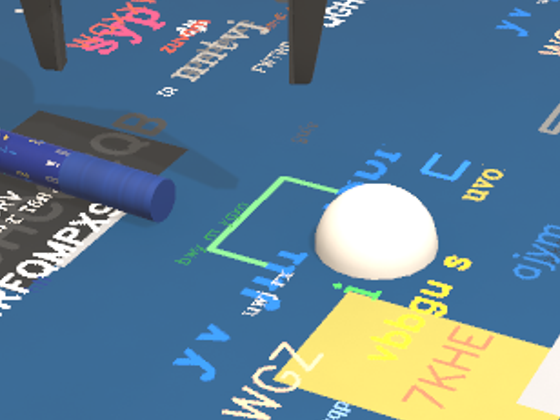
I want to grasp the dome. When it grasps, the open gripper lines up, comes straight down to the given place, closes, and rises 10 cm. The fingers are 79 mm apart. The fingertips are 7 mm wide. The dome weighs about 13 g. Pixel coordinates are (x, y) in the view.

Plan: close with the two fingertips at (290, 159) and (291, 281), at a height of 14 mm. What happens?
The fingers miss it, and close on air.
